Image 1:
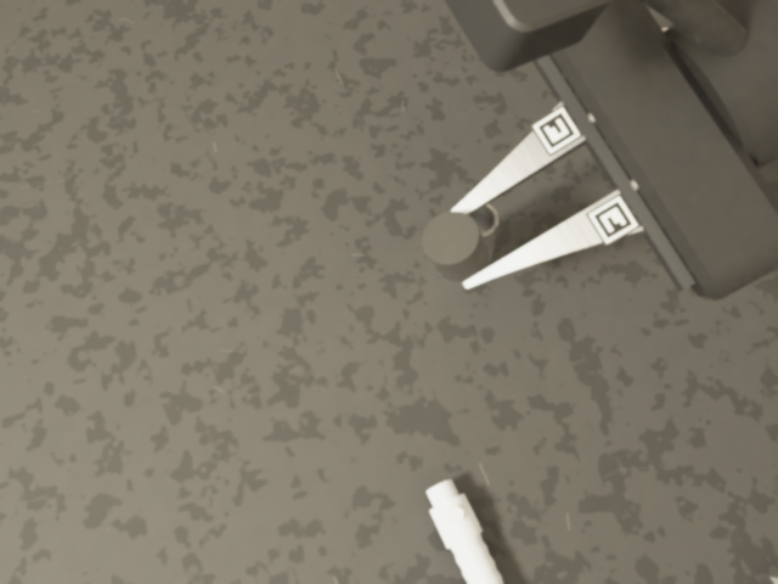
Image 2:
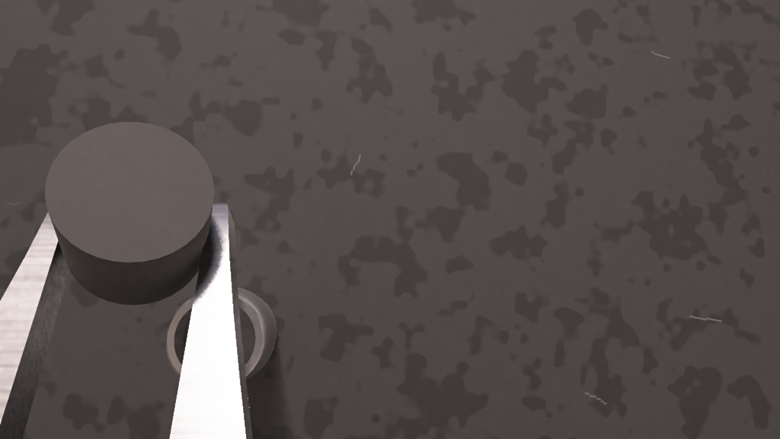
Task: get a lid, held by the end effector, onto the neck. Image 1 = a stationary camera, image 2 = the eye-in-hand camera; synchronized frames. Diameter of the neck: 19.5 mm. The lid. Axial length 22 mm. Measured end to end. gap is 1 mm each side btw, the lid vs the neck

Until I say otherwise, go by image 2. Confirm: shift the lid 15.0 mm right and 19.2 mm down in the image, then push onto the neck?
Not yet. Tilt the lid's rear end 9° left and 17° down in the image, pivoting on its leading end. Then make that move, and push it straight on.
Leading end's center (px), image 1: (461, 256)
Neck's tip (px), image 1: (478, 218)
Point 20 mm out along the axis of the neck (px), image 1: (483, 198)
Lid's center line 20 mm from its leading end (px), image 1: (451, 239)
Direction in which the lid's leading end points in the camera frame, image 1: [0.33, 0.35, 0.88]
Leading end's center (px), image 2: (137, 241)
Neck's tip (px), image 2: (215, 339)
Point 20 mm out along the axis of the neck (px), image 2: (203, 344)
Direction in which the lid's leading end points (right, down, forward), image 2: [-0.30, 0.42, 0.86]
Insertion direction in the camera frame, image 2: [-0.16, 0.14, 0.98]
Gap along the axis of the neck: 4.3 mm
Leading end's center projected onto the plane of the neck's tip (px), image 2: (142, 243)
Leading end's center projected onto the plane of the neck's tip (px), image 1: (460, 260)
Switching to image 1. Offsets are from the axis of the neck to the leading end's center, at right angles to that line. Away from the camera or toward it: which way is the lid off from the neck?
toward
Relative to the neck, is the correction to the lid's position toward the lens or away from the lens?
Away from the lens
